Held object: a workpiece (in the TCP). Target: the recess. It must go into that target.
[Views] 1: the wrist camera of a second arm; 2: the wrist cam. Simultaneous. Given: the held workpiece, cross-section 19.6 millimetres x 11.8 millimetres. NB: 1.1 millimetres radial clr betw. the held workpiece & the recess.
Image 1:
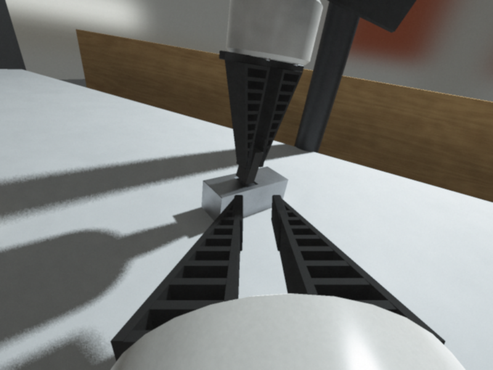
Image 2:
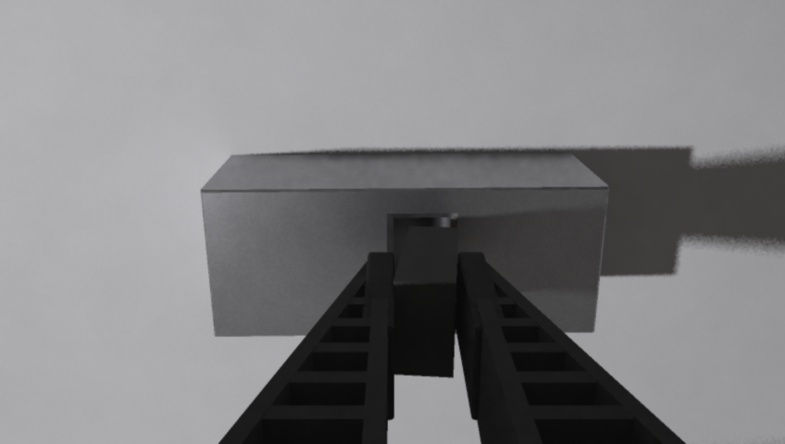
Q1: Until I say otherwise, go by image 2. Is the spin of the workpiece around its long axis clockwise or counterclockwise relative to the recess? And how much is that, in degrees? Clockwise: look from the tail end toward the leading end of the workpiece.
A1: 0°

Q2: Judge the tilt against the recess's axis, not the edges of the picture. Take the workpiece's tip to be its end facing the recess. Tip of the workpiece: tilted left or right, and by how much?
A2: Right by 6°

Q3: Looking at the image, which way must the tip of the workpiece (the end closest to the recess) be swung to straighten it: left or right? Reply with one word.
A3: left

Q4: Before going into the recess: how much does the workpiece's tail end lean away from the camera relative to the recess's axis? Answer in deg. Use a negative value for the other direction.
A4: -4

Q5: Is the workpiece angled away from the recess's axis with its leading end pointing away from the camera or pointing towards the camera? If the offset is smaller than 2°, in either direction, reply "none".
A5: away

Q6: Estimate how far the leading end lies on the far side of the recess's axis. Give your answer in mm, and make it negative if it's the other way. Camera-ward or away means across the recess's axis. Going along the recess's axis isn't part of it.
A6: 0.5

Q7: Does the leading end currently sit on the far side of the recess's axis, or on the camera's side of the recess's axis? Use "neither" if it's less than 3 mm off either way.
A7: neither
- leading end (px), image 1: x=244, y=179
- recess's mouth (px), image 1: x=246, y=180
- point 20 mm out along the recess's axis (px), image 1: x=248, y=165
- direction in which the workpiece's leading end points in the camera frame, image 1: [-0.27, 0.85, 0.45]
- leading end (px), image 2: x=433, y=265
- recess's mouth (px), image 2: x=421, y=261
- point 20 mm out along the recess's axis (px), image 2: x=426, y=295
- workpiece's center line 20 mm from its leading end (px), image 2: x=428, y=295
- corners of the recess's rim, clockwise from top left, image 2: x=393, y=219, x=451, y=219, x=449, y=301, x=393, y=301
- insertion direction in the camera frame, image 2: [-0.02, -0.32, 0.95]
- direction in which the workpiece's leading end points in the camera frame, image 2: [0.10, -0.27, 0.96]
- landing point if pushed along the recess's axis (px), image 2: x=432, y=261
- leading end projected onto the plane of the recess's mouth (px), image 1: x=244, y=181

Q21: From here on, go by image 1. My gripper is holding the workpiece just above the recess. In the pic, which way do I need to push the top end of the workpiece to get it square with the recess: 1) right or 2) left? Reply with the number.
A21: 2

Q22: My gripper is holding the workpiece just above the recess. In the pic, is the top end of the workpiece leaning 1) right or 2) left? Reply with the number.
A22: 1
